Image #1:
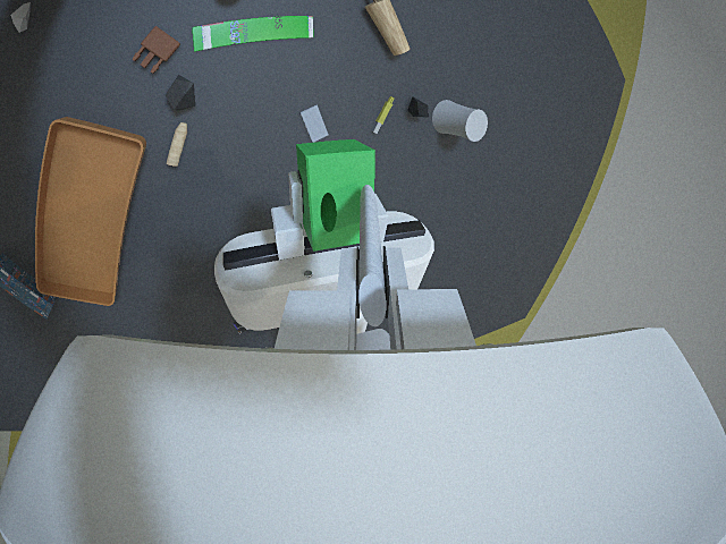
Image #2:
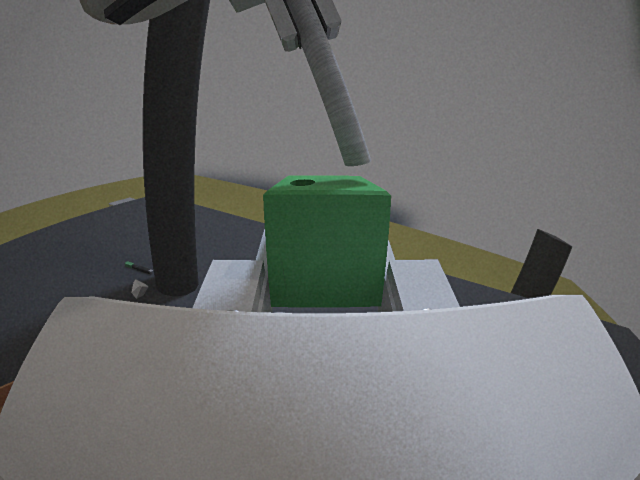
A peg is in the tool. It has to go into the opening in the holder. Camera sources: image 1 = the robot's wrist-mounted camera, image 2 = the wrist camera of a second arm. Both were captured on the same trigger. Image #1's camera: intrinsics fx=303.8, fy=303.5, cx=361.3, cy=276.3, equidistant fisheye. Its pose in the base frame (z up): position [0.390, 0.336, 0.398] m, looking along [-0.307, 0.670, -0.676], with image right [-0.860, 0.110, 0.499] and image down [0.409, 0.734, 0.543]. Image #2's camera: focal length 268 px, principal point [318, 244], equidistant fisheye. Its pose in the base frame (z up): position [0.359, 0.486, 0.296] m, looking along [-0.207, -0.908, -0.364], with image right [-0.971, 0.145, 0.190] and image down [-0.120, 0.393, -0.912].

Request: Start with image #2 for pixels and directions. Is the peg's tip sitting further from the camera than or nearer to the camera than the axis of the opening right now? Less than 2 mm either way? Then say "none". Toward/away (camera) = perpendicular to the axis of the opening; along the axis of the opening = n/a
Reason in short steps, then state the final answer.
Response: Image #2: leading end at [357, 162], opening at [302, 182]
Image #1: leading end at [368, 204], opening at [328, 213]
Let g be the gap along the axis, d the offset away from image #2's camera, and s the offset to the right in image #2
s ≈ 17.0 mm
In image #2 it looks 6.4 mm out along the axis: 0.99 g + 0.1 d - 0.01 s = 6.4
In image #1 it looks 6.2 mm out along the axis: 0.44 g - 0.79 d + 0.43 s = 6.2
Solving: g = 6.1 mm, d = 4.8 mm
Answer: further
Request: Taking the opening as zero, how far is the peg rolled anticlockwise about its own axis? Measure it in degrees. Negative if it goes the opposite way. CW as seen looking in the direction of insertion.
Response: 7
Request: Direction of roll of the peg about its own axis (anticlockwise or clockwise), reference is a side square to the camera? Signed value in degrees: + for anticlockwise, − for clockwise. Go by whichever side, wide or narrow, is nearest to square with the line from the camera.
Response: 13
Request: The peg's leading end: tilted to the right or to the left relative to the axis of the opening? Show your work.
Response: Leading end at [357, 162]
50 mm back along its center line: [306, 23]
If it were straight, that would be at [356, 20]
The difference has a component of 50.4 px to the left
At about 3.1 px/mm, that's 50.4 / 3.1 = 16.3 mm
Its back end leans asin(16.3 / 50) = 19° that way, so its leading end points to the right
Answer: right
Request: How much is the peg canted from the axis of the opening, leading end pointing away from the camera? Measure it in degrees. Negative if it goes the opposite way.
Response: 3
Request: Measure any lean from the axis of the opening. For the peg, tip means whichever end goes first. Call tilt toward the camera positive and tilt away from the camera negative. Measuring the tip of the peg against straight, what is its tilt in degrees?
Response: -3°
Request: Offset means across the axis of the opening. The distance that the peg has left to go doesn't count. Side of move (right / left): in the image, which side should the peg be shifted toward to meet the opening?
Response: Left
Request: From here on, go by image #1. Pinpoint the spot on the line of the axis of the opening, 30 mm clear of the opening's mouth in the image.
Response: [347, 243]
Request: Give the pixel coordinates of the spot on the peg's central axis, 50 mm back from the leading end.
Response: [371, 272]
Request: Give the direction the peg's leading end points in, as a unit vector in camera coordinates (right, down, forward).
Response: [0.00, -0.62, 0.79]
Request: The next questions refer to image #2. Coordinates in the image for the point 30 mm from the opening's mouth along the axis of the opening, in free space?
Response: [302, 86]
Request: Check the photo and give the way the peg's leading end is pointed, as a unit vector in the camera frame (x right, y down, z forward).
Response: [0.33, 0.88, 0.35]
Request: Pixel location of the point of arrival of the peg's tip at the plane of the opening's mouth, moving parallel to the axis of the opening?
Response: [356, 181]
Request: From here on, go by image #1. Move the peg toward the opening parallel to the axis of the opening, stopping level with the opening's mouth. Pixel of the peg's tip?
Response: [364, 200]
